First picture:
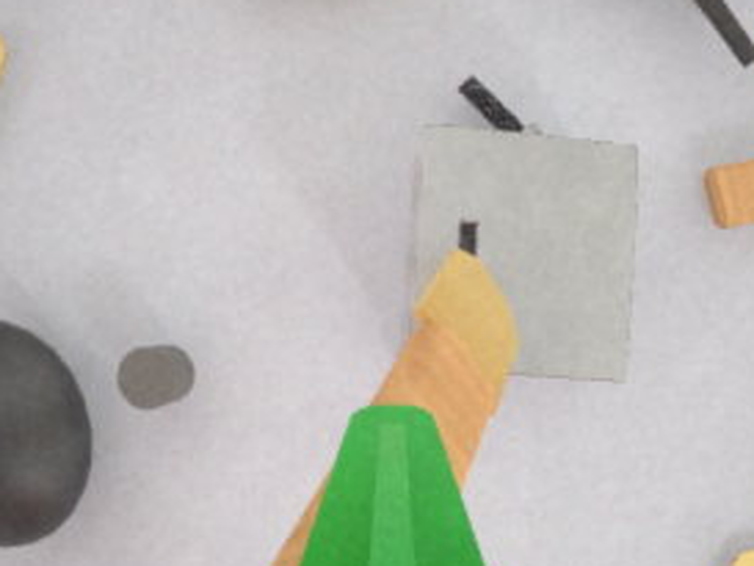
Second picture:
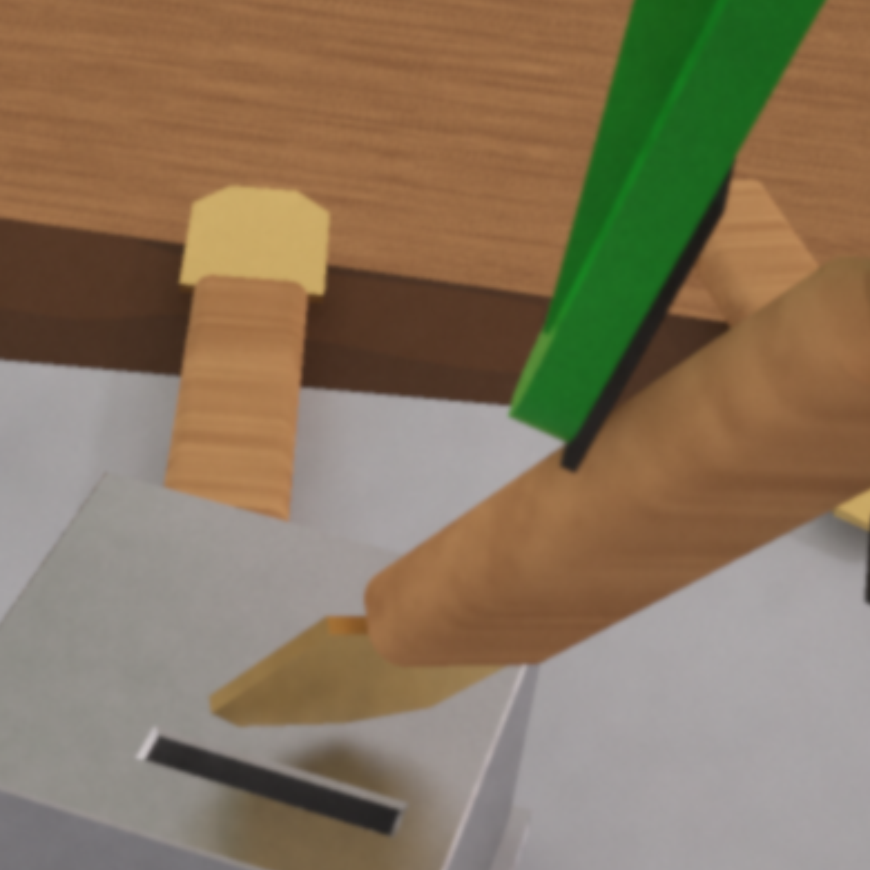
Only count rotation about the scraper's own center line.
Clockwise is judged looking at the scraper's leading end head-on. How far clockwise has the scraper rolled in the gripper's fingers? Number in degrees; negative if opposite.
32
